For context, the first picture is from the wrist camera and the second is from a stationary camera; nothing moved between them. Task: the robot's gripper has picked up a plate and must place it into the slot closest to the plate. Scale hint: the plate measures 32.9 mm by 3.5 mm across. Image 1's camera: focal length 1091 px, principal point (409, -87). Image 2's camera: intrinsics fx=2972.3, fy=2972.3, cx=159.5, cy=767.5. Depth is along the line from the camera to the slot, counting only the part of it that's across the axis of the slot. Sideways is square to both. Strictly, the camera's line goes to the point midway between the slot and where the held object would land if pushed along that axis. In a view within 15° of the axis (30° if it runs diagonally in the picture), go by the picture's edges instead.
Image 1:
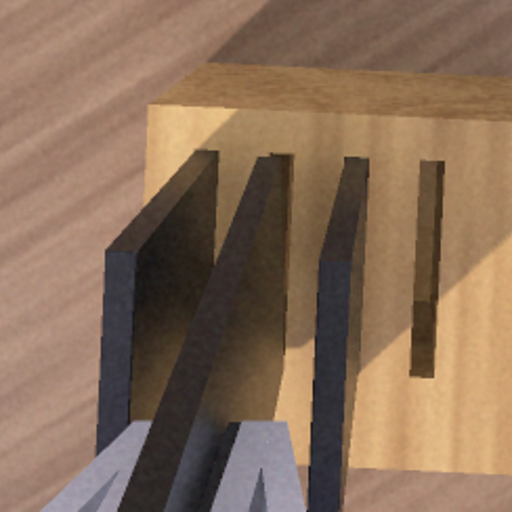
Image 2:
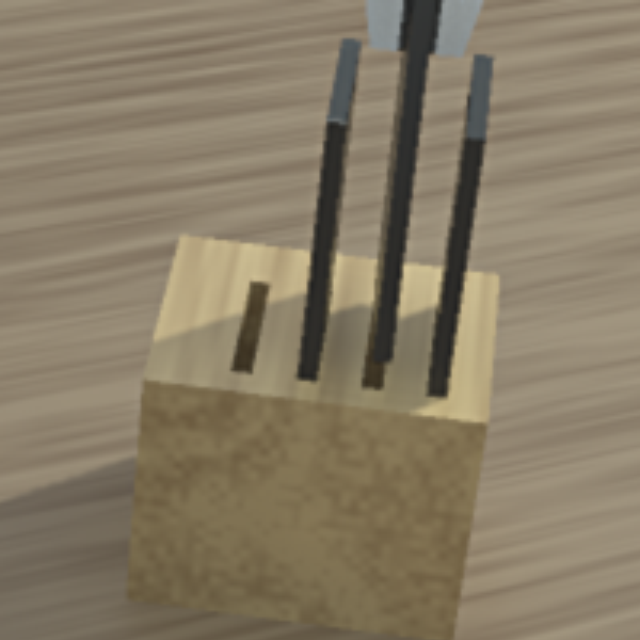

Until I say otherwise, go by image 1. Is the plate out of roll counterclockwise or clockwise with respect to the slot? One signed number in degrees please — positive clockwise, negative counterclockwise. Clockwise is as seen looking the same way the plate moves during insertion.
-3
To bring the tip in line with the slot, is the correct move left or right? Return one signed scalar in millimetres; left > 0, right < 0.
-0.7
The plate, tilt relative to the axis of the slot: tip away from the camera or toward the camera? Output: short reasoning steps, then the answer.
Tip at (271, 263)
30 mm back along its center line: (242, 368)
If it were straight, that would be at (239, 343)
The difference has a component of 23.3 px away from the camera
At about 8.24 px/mm, that's 23.3 / 8.24 = 2.8 mm
Its back end leans asin(2.8 / 30) = 5° that way, so its tip points toward the camera
Answer: Toward
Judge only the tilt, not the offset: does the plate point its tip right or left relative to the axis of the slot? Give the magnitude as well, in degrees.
Left, 3°
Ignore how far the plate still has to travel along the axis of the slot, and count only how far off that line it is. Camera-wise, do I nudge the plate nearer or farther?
farther
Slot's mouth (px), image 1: (276, 262)
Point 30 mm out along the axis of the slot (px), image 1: (247, 339)
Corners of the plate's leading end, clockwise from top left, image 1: (257, 156), (281, 156), (284, 368), (260, 368)
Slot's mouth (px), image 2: (378, 342)
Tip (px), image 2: (382, 325)
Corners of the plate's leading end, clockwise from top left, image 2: (373, 288), (393, 290), (392, 364), (371, 362)
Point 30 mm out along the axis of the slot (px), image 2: (398, 190)
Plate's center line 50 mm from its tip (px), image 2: (415, 51)
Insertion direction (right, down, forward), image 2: [-0.07, 0.78, 0.62]
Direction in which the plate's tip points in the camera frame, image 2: [-0.07, 0.85, 0.53]
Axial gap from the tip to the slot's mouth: 4.1 mm
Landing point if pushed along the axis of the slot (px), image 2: (380, 345)
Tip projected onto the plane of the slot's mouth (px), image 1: (274, 254)
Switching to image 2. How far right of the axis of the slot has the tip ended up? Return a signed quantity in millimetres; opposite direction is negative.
0.4
